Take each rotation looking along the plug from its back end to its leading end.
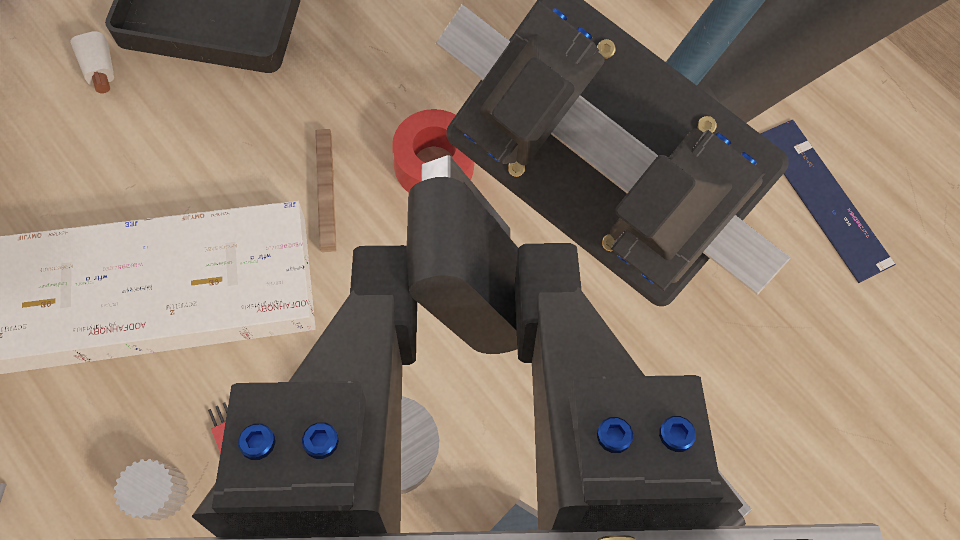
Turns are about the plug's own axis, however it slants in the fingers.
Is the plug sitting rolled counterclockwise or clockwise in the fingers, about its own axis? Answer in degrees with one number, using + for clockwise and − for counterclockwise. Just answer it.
-27
